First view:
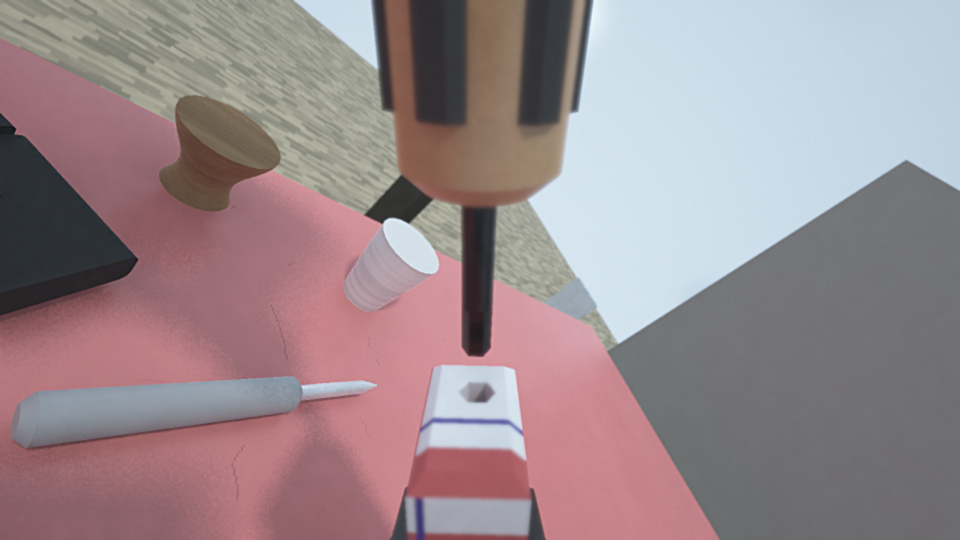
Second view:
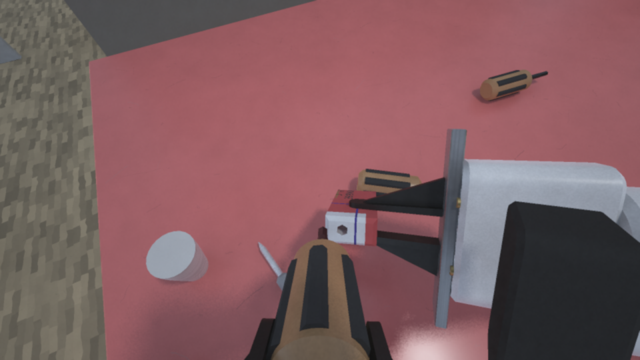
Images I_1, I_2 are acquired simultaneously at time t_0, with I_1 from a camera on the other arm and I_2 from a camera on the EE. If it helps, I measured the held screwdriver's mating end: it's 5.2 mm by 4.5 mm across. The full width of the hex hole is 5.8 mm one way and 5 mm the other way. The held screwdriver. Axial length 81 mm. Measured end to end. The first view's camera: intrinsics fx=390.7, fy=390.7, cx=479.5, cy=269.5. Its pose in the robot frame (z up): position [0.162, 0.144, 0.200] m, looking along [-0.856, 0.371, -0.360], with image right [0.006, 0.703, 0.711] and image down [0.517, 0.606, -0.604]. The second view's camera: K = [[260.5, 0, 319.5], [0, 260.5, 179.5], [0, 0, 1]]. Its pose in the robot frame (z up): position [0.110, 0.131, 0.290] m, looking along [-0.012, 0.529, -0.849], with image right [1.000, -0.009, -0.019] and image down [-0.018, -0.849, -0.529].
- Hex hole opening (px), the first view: (477, 391)
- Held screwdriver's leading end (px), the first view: (476, 349)
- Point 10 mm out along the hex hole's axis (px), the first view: (478, 335)
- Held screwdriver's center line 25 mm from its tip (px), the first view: (478, 219)
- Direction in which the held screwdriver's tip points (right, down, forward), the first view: [-0.02, 0.86, 0.51]
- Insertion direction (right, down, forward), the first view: [-0.02, 0.94, 0.35]
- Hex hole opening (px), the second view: (342, 230)
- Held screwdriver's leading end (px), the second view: (322, 230)
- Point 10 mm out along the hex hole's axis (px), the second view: (339, 238)
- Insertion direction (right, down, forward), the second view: [0.19, -0.21, 0.96]
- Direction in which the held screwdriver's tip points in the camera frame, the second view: [0.02, -0.21, 0.98]
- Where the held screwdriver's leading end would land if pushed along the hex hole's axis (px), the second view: (323, 229)
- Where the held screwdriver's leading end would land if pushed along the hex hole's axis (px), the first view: (475, 357)
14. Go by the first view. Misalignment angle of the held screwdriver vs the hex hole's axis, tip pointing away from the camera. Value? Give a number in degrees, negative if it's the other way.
10
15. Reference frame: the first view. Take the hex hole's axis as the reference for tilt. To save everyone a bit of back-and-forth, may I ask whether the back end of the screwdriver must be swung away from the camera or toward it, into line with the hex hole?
Away
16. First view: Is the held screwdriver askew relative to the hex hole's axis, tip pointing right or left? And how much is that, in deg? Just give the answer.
0 degrees
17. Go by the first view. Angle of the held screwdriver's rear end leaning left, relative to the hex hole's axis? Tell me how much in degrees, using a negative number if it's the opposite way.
0
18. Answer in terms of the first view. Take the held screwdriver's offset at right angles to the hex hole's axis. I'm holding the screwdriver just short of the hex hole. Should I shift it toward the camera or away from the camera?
I should shift it toward the camera.
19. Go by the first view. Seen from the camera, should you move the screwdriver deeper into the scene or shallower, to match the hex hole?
Shallower
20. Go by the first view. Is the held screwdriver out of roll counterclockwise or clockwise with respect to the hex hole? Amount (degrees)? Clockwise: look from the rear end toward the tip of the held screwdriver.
1 degree clockwise
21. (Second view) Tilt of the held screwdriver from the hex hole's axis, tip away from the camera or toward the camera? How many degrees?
3 degrees away
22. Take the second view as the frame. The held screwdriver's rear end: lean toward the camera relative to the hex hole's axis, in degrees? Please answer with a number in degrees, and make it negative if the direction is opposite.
3
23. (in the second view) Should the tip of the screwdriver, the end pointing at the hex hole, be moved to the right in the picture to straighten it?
Yes
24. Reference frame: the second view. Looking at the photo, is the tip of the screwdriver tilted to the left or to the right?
To the left.
